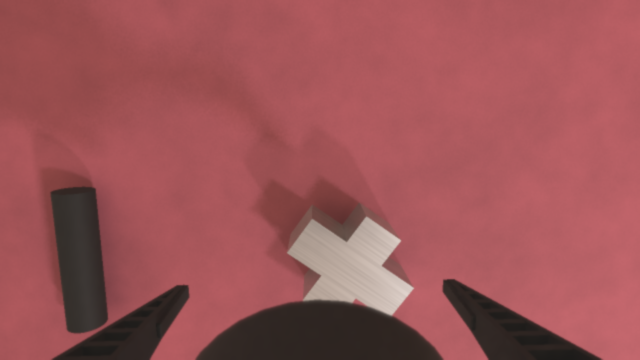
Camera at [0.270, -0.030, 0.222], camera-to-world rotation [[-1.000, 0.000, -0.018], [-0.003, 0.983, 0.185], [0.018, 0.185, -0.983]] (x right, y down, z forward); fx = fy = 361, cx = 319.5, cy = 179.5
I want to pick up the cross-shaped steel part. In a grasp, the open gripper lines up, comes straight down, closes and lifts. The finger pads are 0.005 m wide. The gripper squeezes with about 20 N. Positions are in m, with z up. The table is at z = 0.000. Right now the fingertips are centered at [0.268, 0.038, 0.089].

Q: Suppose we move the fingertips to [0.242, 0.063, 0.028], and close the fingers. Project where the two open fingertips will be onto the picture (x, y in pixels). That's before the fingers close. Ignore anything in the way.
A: [274, 278] and [447, 274]

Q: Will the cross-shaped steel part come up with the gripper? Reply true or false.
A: true

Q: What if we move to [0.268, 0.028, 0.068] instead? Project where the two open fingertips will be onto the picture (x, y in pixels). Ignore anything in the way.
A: [204, 247] and [427, 243]

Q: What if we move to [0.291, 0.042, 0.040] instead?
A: [178, 253] and [366, 249]

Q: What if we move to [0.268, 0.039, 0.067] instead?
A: [206, 268] and [424, 263]

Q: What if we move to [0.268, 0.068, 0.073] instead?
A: [205, 334] and [425, 328]

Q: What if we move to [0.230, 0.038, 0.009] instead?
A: [295, 226] and [457, 223]

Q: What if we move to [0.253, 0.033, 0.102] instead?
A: [219, 295] and [496, 289]

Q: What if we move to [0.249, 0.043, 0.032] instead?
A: [260, 248] and [440, 244]
